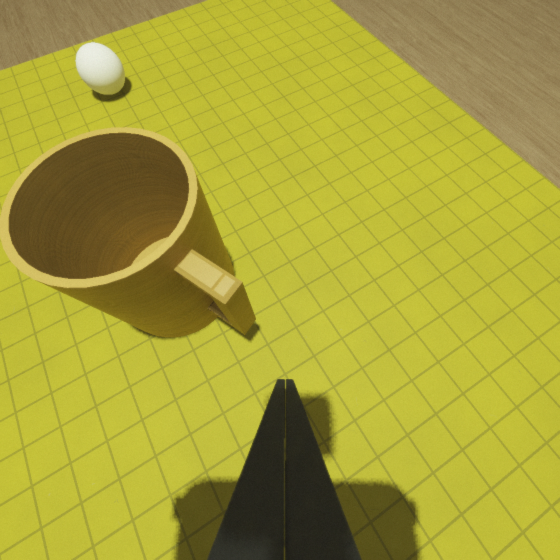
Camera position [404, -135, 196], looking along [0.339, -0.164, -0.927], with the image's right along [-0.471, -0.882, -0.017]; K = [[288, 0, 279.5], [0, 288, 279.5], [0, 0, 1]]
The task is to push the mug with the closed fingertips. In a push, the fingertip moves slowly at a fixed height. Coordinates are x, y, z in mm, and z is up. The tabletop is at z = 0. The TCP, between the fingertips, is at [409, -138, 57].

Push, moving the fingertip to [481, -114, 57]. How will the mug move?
It slides along with almost no turn.

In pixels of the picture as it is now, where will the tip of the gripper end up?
[180, 277]

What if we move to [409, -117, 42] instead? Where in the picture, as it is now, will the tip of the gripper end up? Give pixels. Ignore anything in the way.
[248, 406]

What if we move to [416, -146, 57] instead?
[293, 361]
